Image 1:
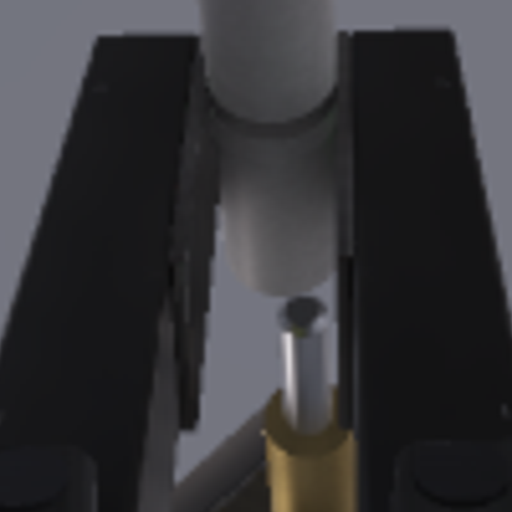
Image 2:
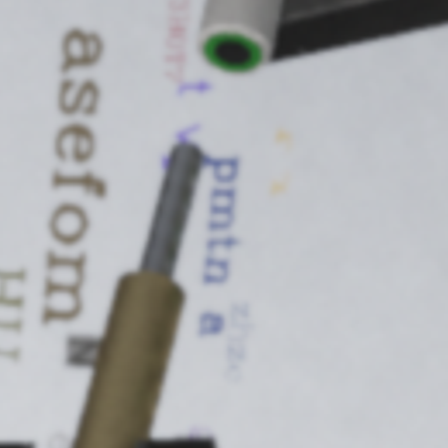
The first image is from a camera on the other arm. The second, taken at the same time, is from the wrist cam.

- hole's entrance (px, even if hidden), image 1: (283, 250)
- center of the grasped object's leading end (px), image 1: (302, 311)
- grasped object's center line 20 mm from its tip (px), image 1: (309, 428)
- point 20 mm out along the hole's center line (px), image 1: (293, 389)
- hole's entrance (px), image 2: (232, 52)
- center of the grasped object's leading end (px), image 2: (189, 148)
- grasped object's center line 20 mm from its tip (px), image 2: (147, 306)
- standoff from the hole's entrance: 1.2 cm
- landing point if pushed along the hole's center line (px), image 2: (209, 55)
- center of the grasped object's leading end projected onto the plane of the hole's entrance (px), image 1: (296, 220)
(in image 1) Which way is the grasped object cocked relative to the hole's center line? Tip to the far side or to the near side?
near side
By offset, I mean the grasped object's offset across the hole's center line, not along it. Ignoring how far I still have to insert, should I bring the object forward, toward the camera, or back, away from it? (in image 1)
I should bring it forward.
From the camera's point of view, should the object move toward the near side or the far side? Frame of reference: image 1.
Toward the near side.
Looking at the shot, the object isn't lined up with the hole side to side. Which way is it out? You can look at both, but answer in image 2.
Left
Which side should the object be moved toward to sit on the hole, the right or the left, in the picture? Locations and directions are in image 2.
right
